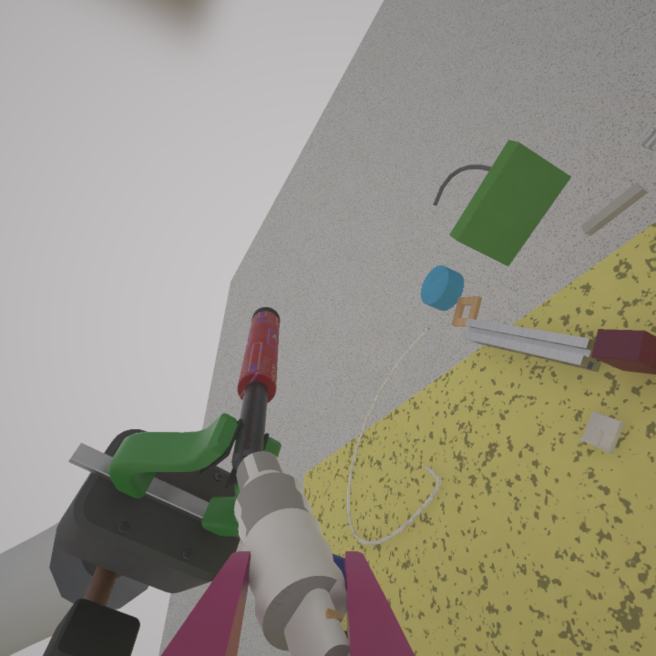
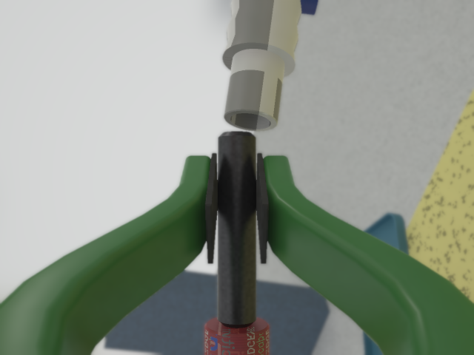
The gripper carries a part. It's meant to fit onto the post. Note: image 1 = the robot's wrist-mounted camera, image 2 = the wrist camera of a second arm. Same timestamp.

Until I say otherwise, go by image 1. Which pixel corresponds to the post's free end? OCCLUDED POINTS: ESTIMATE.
(246, 464)

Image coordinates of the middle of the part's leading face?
(259, 471)

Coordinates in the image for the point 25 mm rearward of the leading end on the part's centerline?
(274, 515)

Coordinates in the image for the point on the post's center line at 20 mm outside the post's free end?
(241, 505)

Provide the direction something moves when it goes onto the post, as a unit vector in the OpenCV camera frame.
[-0.08, -0.37, 0.93]

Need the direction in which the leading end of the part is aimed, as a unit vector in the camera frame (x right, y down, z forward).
[-0.32, -0.25, 0.91]

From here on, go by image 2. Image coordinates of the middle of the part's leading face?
(250, 121)

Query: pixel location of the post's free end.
(236, 132)

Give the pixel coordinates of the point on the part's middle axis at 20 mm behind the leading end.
(258, 60)

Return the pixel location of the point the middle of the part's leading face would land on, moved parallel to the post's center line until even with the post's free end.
(250, 133)

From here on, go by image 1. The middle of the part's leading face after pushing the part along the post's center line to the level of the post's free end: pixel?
(259, 464)

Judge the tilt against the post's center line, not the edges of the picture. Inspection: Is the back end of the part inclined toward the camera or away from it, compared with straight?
The back end is inclined 8° toward the camera.

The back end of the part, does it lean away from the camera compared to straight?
No

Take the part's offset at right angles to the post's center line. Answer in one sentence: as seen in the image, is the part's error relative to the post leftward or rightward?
Its error is rightward.

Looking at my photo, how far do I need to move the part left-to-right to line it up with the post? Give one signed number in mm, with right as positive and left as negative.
-4.7 mm

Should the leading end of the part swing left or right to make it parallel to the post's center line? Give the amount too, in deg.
Right, 13°

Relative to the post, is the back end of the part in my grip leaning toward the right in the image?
Yes

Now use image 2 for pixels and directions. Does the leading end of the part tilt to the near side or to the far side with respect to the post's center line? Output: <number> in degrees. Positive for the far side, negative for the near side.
-14

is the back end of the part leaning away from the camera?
yes

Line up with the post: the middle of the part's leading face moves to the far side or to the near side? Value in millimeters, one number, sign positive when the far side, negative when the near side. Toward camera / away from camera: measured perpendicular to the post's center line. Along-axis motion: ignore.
-2.6

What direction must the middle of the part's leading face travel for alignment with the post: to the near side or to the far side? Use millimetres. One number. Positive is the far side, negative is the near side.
-2.6

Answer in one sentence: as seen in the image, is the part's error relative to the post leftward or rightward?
Its error is rightward.
